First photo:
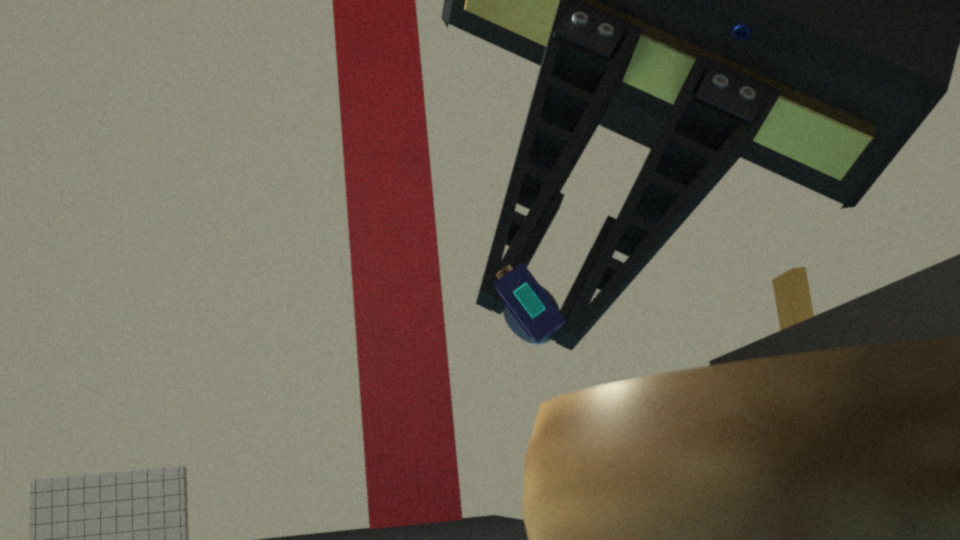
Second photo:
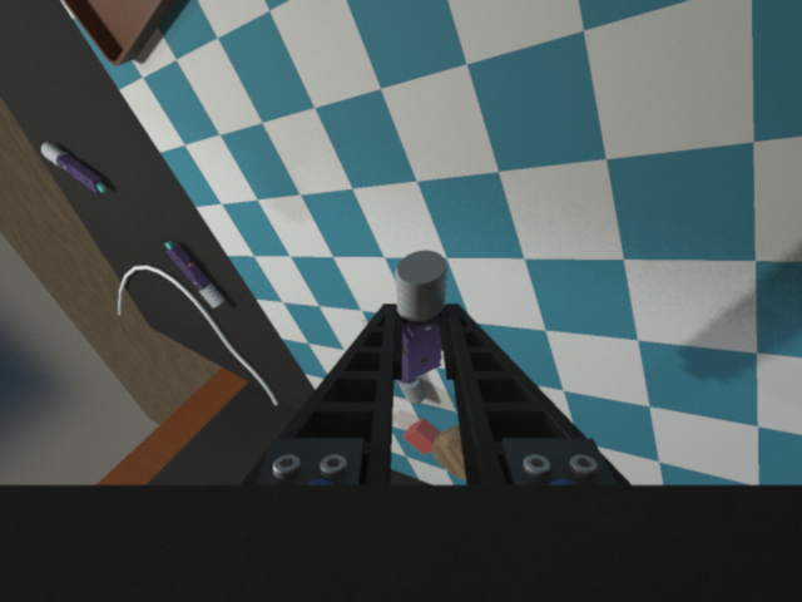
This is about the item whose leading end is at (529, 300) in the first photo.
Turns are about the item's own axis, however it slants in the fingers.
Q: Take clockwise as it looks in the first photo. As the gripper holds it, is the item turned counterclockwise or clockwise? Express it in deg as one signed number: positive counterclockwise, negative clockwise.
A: -27
